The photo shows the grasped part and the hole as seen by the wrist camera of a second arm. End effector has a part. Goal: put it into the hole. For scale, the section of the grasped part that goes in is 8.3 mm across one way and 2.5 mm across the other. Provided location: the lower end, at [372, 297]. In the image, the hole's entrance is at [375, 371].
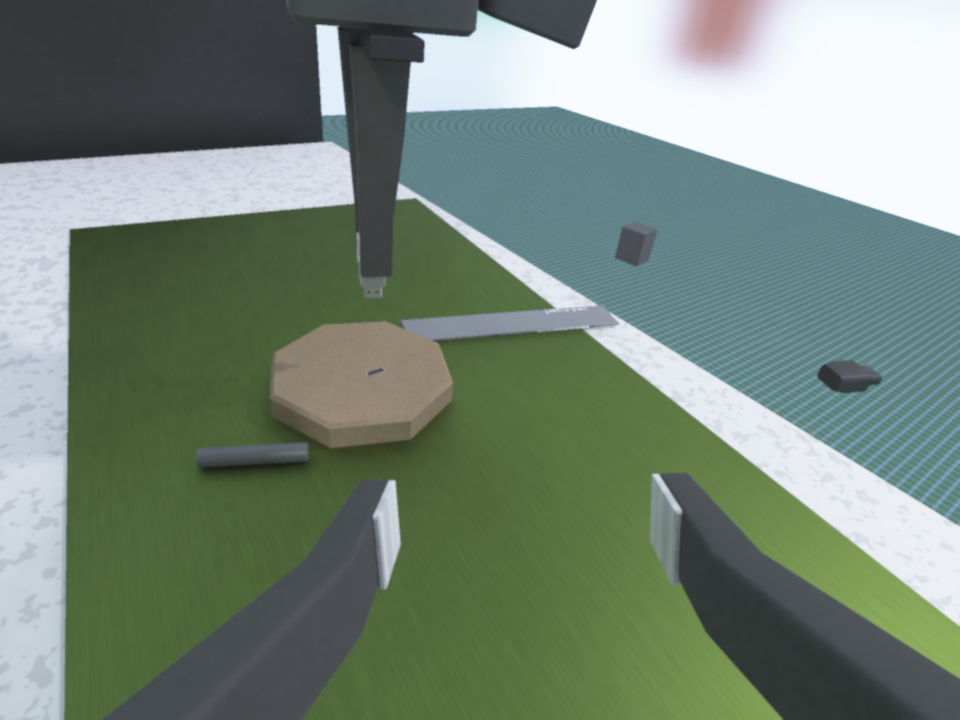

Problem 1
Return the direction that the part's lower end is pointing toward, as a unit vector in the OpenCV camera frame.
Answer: [-0.10, 0.82, 0.56]

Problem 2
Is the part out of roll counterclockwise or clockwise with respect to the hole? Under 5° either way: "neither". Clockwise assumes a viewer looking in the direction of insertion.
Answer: Clockwise

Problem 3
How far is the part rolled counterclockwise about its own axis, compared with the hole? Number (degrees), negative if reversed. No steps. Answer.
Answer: -21

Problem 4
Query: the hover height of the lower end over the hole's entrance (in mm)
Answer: 37 mm

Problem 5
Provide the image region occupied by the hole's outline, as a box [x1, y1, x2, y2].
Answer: [367, 368, 384, 375]

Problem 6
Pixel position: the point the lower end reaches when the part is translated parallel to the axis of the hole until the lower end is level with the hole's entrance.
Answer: [373, 362]

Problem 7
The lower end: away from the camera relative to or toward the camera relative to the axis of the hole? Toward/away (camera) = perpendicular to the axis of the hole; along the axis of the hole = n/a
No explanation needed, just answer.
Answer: Away

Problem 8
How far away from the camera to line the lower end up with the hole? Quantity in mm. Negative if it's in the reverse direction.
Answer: -8

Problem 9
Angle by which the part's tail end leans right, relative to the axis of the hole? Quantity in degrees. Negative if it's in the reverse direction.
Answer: 0

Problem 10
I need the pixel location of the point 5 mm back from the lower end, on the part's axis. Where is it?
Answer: [372, 287]
